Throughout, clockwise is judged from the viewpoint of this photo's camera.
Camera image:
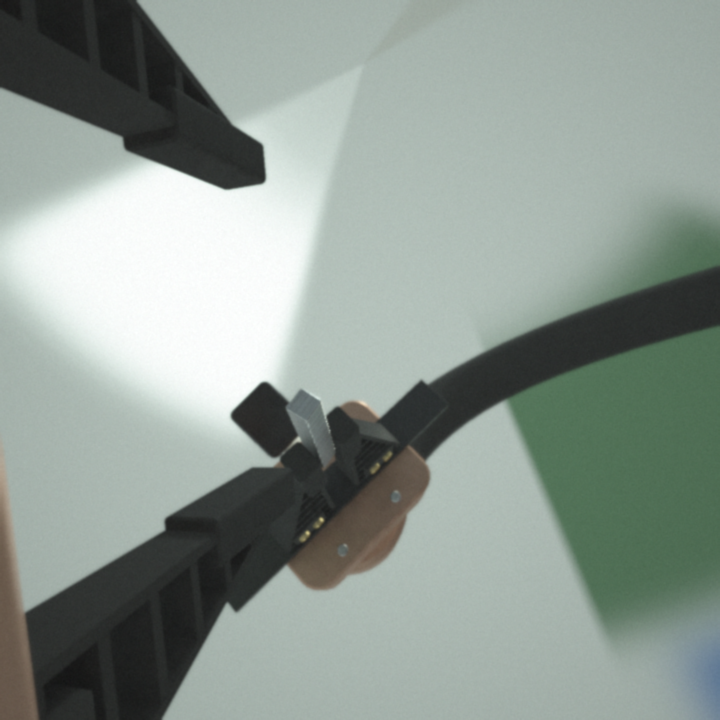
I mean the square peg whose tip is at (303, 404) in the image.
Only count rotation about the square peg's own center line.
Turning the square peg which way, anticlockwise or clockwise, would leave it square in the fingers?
clockwise

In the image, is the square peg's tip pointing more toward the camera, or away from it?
toward
